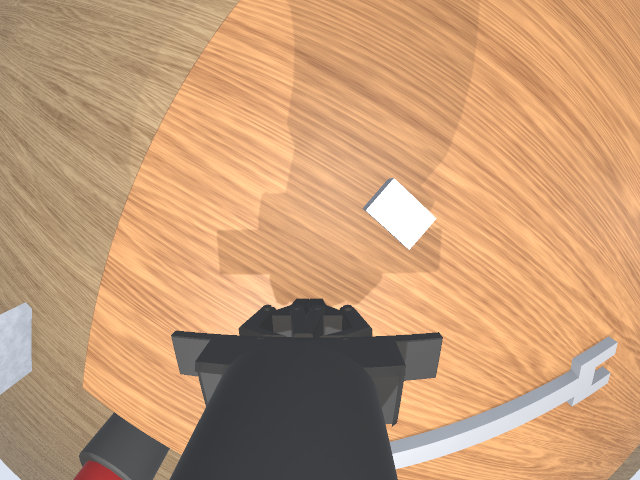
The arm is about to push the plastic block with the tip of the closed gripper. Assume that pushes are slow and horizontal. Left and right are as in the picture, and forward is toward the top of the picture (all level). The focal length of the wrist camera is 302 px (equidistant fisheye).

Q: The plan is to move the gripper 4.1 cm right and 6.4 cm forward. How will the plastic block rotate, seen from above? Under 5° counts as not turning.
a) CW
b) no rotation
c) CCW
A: a

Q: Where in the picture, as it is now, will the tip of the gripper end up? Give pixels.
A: (385, 201)

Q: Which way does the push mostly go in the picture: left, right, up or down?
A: up

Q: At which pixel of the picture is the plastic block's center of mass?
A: (398, 213)
